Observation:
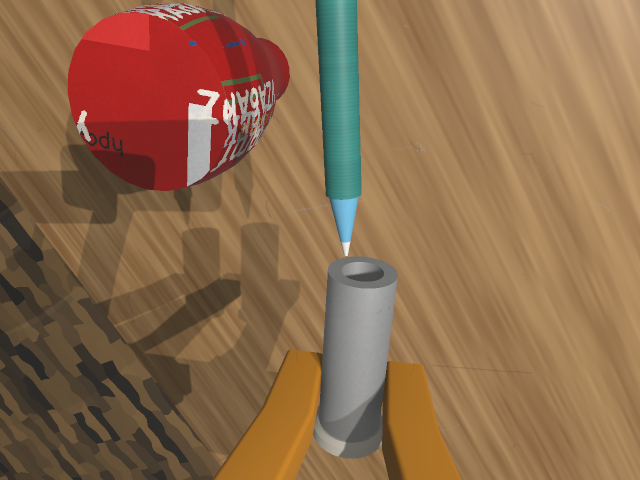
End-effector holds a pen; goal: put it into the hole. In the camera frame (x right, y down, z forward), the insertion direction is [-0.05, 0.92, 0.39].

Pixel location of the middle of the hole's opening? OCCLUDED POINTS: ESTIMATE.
[362, 271]
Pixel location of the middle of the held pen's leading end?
[346, 255]
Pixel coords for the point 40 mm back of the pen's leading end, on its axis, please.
[338, 52]
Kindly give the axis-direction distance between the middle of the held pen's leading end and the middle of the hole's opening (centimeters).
0.50 cm
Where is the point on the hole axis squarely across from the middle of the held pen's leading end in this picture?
[364, 250]
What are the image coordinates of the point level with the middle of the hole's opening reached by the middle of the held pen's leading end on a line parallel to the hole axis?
[344, 276]
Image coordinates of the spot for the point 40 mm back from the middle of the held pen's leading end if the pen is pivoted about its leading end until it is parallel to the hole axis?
[361, 52]
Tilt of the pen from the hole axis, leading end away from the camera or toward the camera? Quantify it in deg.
Toward, 0.1°
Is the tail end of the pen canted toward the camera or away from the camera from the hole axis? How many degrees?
Away, 0.1°
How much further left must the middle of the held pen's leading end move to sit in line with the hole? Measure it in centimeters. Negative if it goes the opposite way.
-0.38
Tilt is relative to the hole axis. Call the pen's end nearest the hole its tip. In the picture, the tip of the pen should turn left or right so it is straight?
left
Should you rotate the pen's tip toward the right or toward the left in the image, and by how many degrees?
Toward the left, 6.0°
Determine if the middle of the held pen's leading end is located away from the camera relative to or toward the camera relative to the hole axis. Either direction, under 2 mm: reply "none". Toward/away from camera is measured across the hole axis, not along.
Toward
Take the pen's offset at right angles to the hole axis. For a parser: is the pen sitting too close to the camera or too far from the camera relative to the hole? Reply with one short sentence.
It is too close to the camera.
